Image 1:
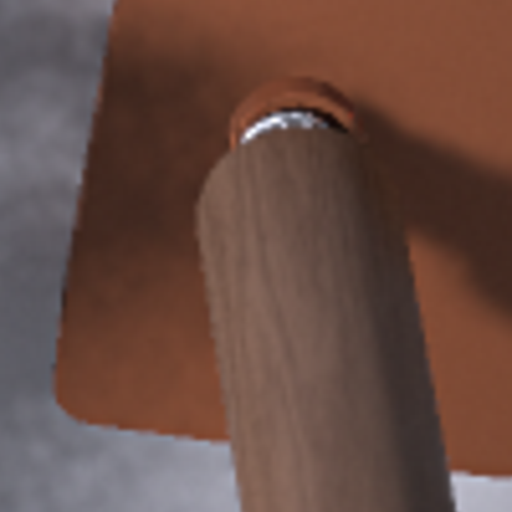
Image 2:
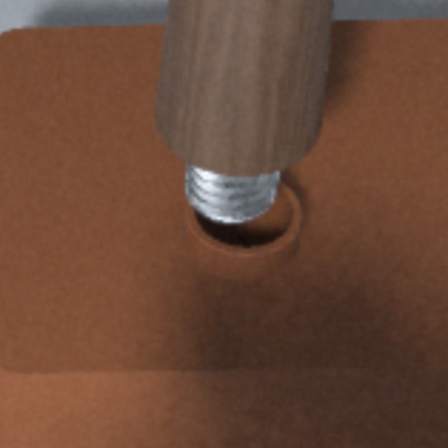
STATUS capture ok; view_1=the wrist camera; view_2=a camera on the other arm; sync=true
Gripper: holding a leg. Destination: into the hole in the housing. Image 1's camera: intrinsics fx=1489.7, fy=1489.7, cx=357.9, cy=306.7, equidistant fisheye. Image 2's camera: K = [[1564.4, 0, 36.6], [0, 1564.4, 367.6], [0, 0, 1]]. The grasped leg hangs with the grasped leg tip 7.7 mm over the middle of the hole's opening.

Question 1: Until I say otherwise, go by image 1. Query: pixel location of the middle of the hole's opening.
(298, 159)
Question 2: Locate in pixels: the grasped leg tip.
(289, 161)
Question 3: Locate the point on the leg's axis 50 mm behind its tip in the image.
(322, 354)
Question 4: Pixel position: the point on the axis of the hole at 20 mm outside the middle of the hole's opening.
(310, 223)
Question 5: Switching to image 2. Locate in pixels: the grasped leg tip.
(230, 191)
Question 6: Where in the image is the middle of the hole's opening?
(243, 210)
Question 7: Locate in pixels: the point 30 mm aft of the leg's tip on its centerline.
(244, 57)
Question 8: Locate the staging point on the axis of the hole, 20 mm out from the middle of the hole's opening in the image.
(253, 127)
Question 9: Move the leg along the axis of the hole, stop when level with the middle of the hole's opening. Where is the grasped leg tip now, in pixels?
(227, 222)
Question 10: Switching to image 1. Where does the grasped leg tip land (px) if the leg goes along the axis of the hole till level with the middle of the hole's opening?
(285, 138)
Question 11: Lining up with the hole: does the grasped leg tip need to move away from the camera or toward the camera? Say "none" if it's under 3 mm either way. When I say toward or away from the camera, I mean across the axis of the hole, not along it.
Away
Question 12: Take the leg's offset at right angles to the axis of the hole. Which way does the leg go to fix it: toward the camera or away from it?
Away from the camera, 3.9 mm.
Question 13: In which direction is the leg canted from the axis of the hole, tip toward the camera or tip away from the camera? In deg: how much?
0°
